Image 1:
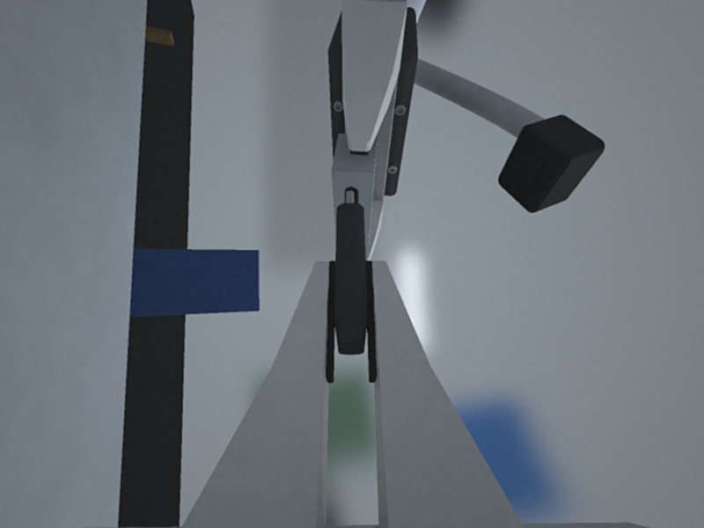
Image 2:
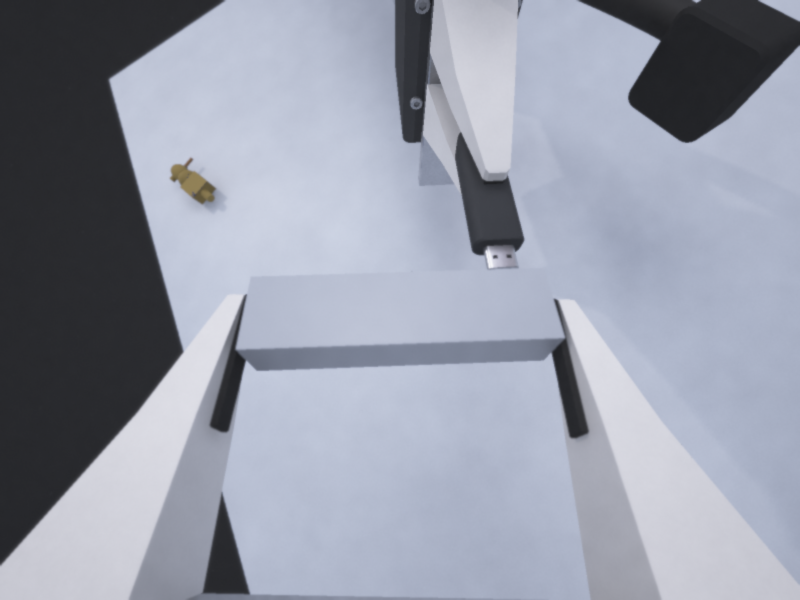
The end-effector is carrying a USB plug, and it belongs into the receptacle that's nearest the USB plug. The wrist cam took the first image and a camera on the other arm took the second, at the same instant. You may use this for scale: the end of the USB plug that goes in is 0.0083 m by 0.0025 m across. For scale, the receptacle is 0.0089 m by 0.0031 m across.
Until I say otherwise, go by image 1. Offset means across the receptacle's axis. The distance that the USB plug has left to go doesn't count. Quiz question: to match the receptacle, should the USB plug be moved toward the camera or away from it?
Away from it
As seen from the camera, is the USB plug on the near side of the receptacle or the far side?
near
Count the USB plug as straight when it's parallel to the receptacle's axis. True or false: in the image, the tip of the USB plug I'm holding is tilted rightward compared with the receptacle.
False
